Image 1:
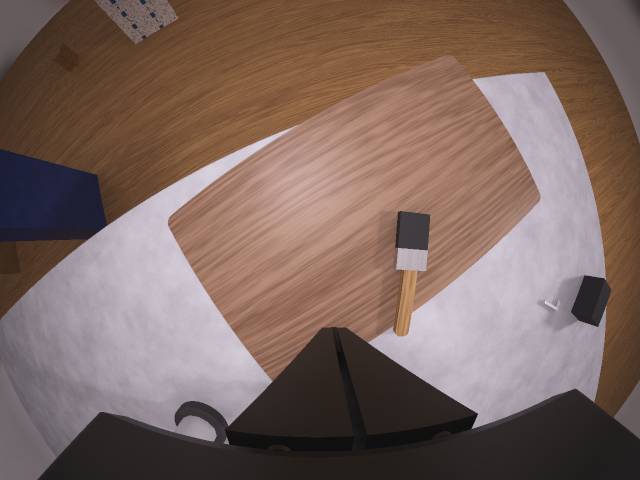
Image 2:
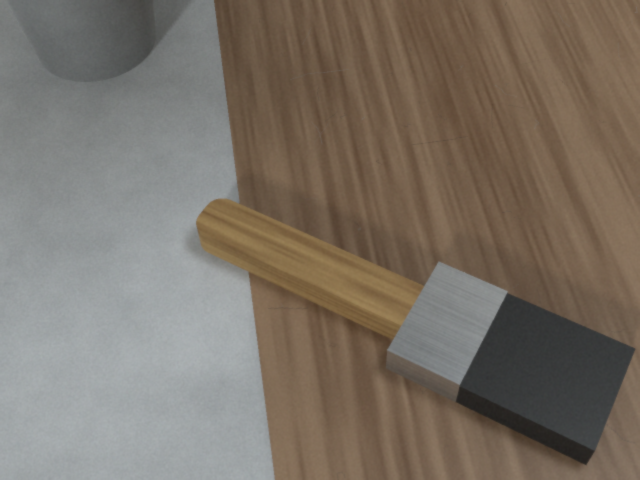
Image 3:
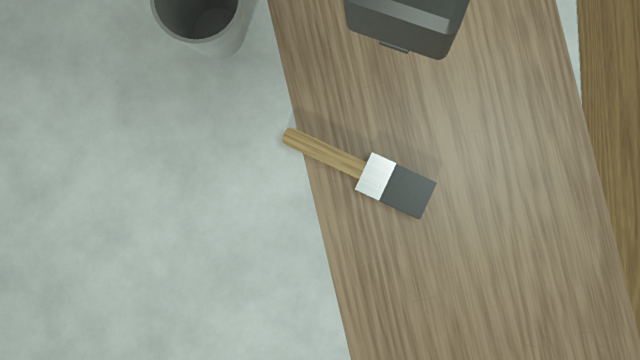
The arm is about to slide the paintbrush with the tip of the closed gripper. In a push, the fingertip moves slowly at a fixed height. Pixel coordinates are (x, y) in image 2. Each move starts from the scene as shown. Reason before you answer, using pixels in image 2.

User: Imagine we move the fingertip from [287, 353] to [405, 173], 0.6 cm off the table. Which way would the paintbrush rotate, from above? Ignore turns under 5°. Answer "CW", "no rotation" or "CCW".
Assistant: Center of mass: [423, 319]
Looking along the push, its line passes 3.5 cm left of the center of mass.
Pushing on the left turns it clockwise.
Answer: CW

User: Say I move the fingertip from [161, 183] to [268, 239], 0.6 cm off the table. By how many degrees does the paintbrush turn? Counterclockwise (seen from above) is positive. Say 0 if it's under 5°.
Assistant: Center of mass: [423, 319]
The line of the push goes through the center of mass.
That leaves almost no lever to turn it.
Answer: 0

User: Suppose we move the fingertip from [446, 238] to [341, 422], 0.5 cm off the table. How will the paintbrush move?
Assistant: Center of mass: [423, 319]
Looking along the push, its line passes 0.7 cm right of the center of mass.
Pushing on the right turns it counterclockwise.
Answer: It slides, and turns counterclockwise by about 35° (seen from above).
